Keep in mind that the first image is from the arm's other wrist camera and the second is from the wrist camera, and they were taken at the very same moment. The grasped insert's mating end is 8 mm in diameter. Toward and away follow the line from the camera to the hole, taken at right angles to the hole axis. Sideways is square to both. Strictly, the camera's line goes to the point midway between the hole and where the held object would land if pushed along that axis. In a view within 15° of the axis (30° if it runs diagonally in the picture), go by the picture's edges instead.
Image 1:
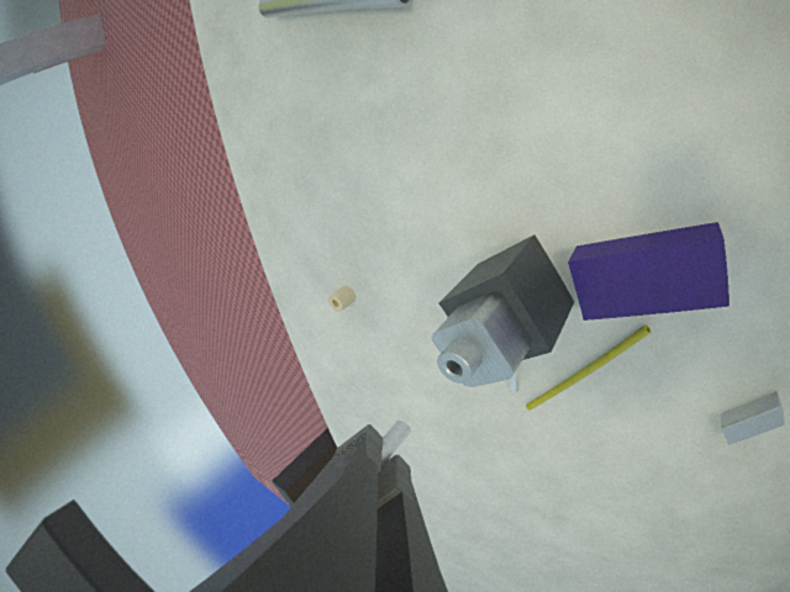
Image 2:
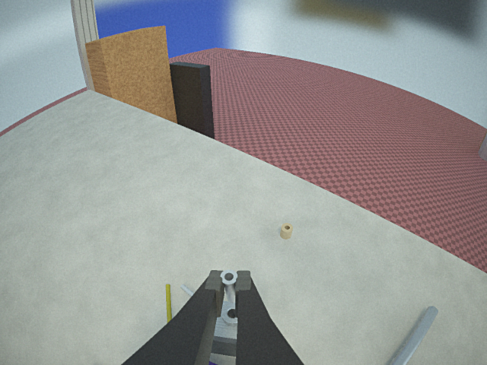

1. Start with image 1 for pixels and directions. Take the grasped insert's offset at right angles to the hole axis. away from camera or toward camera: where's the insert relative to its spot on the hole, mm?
toward camera, 3 mm
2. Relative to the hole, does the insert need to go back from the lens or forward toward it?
Back from the lens, 3 mm.
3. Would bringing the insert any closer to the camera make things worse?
Yes
